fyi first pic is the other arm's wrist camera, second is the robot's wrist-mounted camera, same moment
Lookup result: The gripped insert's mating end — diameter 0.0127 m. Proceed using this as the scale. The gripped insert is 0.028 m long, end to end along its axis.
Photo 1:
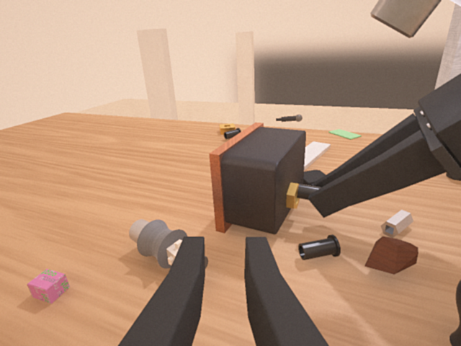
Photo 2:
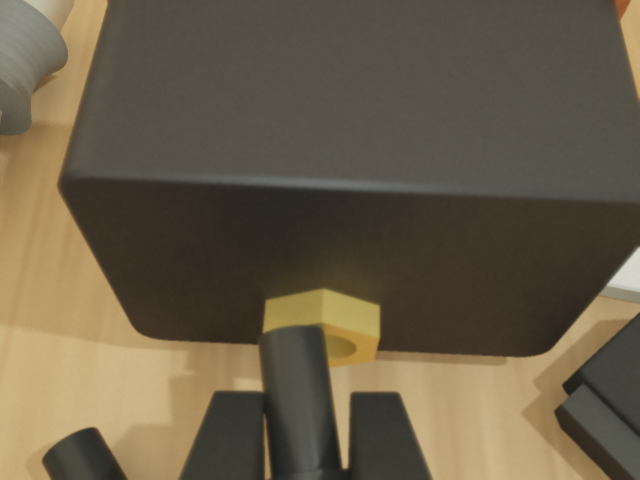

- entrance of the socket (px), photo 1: [297, 196]
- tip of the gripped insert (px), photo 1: [297, 190]
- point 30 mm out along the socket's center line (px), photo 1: [331, 202]
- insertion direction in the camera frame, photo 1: [-0.89, -0.15, 0.43]
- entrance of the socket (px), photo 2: [320, 347]
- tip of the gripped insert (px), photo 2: [291, 335]
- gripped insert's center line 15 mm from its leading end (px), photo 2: [300, 415]
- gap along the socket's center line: 1.4 mm
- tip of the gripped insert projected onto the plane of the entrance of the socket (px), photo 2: [291, 329]
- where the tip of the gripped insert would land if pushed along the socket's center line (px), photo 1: [296, 190]
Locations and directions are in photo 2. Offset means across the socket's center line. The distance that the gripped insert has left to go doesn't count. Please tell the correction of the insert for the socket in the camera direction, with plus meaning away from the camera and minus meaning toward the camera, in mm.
+8.9 mm
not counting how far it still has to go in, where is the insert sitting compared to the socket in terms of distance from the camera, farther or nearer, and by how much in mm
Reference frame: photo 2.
nearer, 8.9 mm
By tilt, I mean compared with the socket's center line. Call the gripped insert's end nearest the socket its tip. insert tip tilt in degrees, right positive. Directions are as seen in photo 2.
-10
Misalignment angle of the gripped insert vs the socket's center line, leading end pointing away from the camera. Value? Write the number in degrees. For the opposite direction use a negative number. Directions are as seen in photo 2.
-5
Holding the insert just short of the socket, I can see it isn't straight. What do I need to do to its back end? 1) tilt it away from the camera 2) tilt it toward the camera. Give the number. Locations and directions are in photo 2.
2
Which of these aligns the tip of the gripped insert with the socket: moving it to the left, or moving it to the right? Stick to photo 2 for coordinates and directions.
right
